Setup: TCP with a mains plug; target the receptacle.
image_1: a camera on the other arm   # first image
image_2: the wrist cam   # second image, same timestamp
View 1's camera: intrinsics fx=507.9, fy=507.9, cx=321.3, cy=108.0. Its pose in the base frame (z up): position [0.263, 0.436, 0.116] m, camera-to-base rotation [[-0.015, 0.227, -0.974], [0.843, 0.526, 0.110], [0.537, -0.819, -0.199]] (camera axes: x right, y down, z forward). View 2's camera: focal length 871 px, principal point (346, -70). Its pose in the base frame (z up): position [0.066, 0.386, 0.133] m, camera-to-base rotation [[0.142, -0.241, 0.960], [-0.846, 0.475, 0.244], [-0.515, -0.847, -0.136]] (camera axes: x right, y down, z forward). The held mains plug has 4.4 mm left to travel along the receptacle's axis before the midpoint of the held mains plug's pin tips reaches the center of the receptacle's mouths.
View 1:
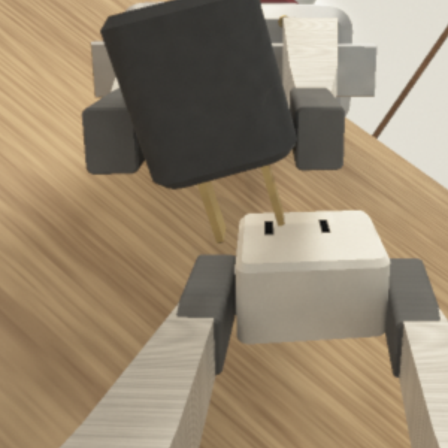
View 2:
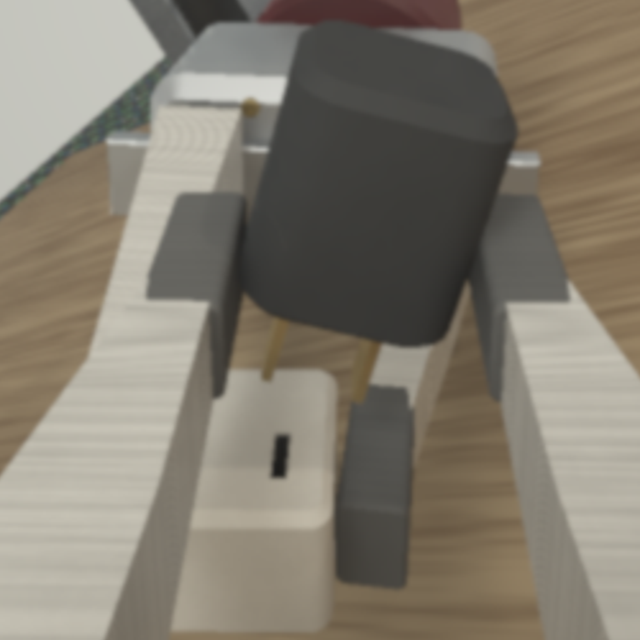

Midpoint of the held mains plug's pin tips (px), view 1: (251, 228)
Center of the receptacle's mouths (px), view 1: (296, 227)
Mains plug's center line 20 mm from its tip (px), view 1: (224, 139)
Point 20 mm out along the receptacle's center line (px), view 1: (297, 143)
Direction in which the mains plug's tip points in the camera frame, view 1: [0.24, 0.94, 0.24]
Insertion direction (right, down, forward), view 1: [-0.02, 0.97, 0.23]
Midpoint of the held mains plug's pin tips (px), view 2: (312, 376)
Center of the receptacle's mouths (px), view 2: (231, 455)
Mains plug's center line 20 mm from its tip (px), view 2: (350, 254)
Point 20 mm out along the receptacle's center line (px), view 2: (226, 322)
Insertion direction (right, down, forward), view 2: [0.00, 0.97, 0.24]
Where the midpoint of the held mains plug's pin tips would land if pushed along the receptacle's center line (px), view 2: (312, 403)
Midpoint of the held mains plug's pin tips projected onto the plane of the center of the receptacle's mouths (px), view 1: (251, 247)
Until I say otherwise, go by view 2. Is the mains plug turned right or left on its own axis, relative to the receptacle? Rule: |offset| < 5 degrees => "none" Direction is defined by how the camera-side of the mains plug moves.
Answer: none
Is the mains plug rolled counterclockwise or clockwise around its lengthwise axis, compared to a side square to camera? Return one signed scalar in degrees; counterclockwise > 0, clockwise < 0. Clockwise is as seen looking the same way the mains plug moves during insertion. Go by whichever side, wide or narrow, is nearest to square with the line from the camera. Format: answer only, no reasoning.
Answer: 10
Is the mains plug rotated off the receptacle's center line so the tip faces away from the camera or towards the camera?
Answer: Away
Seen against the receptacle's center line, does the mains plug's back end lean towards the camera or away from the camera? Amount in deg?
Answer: 2 degrees towards
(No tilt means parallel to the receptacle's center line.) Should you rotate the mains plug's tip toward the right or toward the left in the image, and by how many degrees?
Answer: Toward the right, 15°
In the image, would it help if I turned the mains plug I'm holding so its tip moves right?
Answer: Yes
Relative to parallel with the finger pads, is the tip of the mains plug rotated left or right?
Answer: Left
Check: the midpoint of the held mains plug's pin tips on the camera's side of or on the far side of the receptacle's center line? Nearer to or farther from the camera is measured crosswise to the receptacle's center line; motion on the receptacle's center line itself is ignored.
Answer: Far side
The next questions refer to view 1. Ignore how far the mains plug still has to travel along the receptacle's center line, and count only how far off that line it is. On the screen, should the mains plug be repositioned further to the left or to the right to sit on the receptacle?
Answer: It should be repositioned further to the right.
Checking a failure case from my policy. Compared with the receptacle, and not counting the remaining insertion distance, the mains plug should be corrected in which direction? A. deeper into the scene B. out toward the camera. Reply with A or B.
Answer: A
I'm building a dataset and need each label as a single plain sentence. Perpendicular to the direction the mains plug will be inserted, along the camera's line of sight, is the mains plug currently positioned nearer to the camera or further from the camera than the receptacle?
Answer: It is positioned nearer to the camera.
